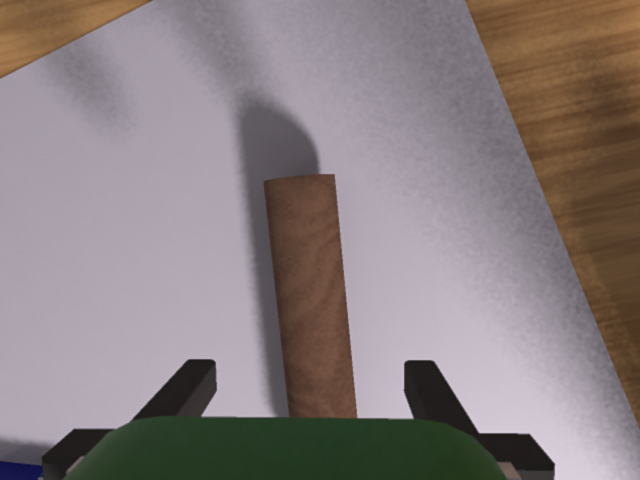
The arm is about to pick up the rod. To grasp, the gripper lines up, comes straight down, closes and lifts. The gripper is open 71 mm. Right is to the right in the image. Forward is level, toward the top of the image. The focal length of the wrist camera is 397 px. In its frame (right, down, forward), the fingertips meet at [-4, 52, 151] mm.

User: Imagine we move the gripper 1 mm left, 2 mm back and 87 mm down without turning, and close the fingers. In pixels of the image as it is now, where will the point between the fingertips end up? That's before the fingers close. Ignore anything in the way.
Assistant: [317, 316]

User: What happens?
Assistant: It's held firmly, and lifts cleanly.
